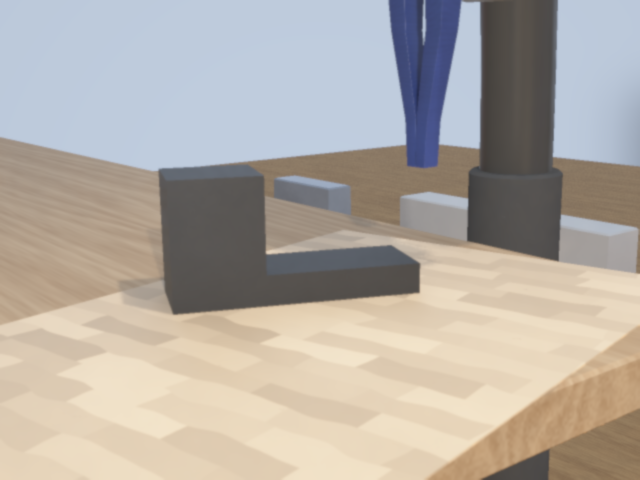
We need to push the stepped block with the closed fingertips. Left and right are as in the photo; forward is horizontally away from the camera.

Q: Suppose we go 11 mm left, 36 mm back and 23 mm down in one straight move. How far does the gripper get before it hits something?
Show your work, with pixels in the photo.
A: Path of the gripper's tip: (422, 166) to (408, 217)
Height above the table: 71 mm to 47 mm
Nothing is in the way.
Answer: All the way
